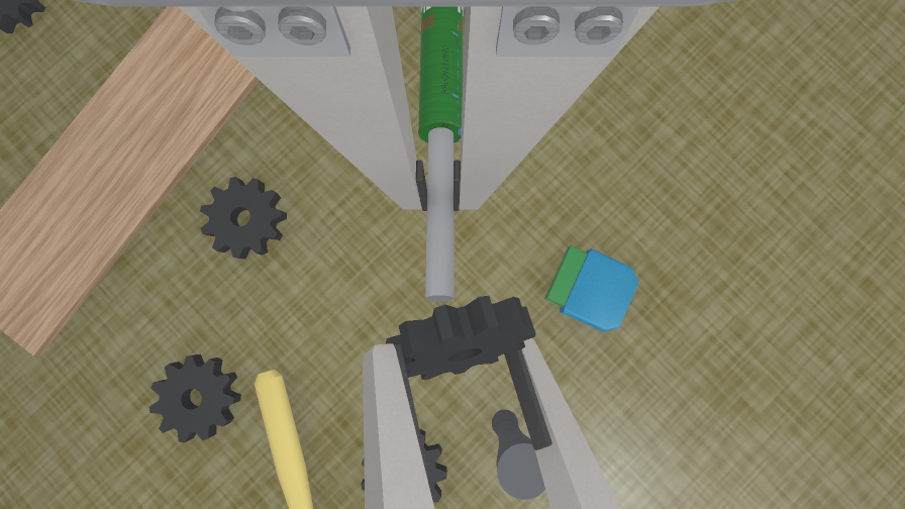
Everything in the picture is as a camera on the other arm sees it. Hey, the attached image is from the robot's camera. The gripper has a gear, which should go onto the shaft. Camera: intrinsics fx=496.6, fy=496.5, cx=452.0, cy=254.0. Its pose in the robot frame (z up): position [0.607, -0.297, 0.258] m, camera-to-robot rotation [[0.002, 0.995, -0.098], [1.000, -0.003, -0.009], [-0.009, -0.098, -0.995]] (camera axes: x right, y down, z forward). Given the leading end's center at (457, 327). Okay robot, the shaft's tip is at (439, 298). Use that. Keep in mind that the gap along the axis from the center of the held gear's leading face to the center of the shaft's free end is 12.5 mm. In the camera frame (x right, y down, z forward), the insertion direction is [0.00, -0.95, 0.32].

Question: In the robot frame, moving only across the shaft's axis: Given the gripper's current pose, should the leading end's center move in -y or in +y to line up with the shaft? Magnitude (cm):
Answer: 0.58 cm -y

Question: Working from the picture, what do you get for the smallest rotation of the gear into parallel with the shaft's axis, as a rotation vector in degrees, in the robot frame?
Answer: [3, 7, -14]
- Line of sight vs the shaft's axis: 76.2 degrees
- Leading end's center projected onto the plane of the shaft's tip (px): (457, 285)

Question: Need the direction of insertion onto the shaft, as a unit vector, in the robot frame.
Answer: [-0.97, 0.00, -0.23]

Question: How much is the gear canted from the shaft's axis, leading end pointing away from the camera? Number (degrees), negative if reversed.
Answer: +7.9

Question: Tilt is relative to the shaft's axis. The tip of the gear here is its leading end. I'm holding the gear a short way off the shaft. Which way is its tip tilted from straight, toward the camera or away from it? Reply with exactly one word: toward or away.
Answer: away
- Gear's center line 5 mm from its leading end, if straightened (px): (457, 344)

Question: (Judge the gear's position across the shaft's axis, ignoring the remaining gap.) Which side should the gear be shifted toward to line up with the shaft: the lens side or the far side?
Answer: the far side

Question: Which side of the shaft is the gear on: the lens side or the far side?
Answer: the lens side
